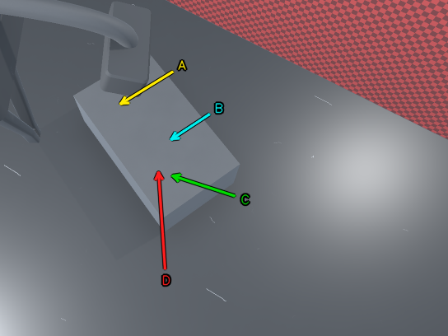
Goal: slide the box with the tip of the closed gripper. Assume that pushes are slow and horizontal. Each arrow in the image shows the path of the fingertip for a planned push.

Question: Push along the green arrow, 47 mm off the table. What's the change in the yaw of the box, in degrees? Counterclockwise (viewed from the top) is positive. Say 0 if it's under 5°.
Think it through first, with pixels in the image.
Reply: The push goes from (234, 195) to (172, 175).
In the image, it goes mostly left.
The center of mass is at (155, 140). Projected to the push's height, it's at (155, 135).
The push's line passes below the center of mass.
Pushing left, below the center of mass, turns it clockwise.
Answer: -12
